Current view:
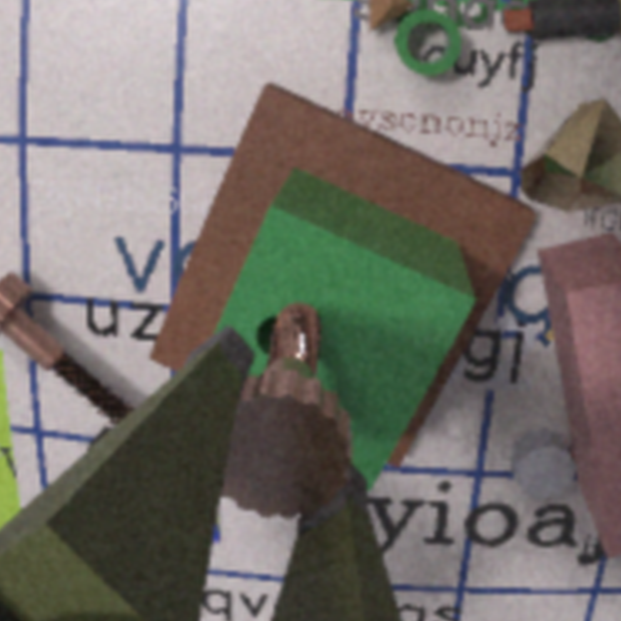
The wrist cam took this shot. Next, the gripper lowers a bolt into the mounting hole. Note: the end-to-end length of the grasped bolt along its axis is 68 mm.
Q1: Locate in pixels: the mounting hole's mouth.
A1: (278, 337)
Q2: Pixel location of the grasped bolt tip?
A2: (299, 322)
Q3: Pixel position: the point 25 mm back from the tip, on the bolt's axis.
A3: (292, 363)
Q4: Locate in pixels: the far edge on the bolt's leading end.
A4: (293, 341)
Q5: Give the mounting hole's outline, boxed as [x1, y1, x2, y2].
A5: [255, 315, 301, 358]
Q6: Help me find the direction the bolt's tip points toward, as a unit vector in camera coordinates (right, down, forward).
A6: [-0.03, -0.28, 0.96]
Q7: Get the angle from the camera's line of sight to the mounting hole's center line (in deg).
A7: 22.7
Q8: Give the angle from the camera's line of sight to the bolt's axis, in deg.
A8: 23.1
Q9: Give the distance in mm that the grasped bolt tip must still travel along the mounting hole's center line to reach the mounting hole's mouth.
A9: 1 mm
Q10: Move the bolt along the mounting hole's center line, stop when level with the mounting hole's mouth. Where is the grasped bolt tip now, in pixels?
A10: (299, 321)
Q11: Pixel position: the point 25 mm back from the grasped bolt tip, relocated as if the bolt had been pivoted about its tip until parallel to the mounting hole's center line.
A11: (289, 359)
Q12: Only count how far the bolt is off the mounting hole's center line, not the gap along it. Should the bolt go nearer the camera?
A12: No
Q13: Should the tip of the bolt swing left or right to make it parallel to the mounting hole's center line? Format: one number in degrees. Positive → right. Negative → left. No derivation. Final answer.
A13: +2.3
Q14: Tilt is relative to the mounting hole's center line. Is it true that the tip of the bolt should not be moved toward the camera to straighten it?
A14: Yes
